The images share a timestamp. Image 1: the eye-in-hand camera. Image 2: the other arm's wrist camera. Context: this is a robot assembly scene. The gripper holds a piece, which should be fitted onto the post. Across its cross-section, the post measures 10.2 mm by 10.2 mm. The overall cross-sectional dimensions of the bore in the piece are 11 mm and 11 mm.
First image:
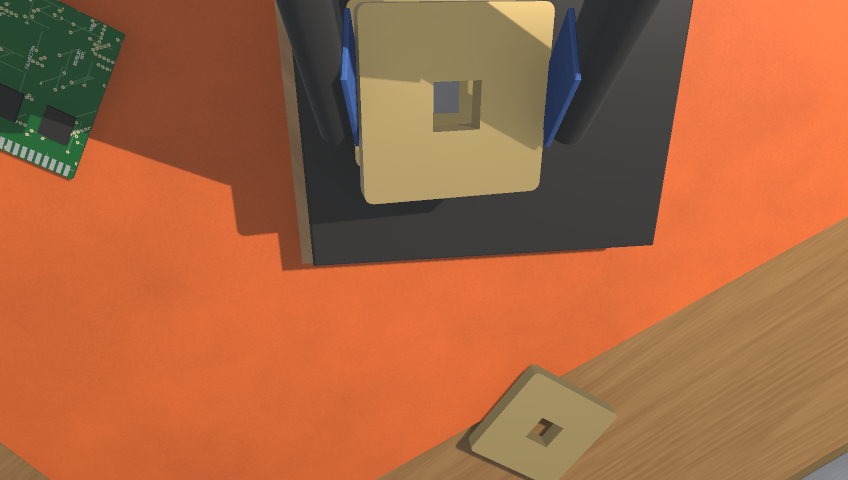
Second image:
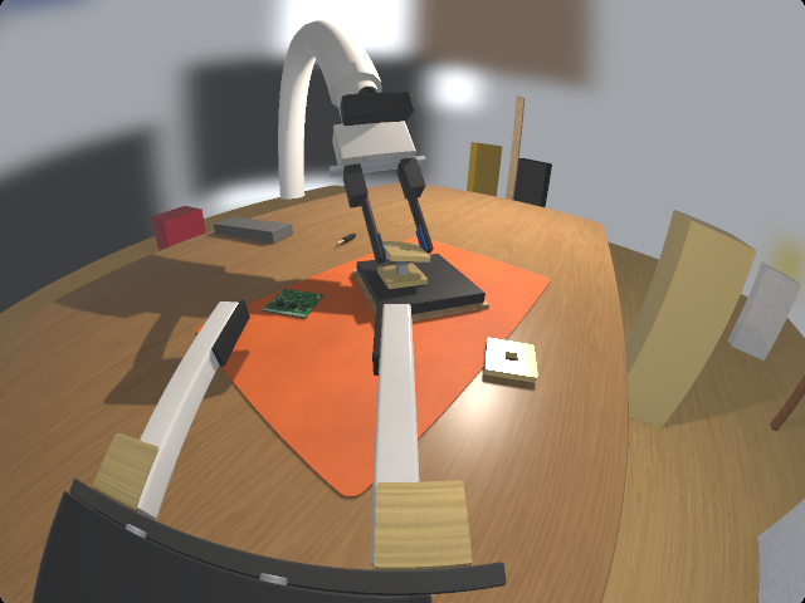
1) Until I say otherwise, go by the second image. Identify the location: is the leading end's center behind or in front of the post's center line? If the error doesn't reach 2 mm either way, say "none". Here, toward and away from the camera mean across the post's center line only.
none
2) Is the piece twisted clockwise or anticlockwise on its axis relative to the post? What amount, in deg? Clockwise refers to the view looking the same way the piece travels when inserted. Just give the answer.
clockwise, 1 degree
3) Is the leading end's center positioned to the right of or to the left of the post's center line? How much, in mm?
right, 0.9 mm
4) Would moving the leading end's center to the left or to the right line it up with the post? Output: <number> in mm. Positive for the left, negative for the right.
+0.9
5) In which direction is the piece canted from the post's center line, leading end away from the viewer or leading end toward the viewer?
toward
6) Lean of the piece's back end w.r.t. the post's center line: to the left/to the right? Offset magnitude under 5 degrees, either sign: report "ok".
right
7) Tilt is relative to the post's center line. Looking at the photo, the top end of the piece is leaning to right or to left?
right
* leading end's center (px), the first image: (449, 101)
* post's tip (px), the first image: (438, 92)
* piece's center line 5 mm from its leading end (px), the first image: (455, 105)
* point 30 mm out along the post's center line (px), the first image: (459, 120)
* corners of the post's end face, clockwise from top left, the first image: (417, 72), (459, 71), (458, 112), (418, 114)
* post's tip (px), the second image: (402, 263)
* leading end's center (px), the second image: (403, 253)
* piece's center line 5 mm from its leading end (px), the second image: (404, 249)
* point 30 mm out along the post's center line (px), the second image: (403, 236)
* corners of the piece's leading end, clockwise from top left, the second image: (378, 245), (414, 247), (430, 262), (390, 261)
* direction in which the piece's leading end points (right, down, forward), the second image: [-0.17, 0.87, 0.46]
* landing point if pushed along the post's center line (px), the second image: (403, 263)
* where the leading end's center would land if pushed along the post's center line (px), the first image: (442, 92)
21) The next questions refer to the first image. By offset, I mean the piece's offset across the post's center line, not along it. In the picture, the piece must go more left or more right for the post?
More left
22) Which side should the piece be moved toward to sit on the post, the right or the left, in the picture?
left
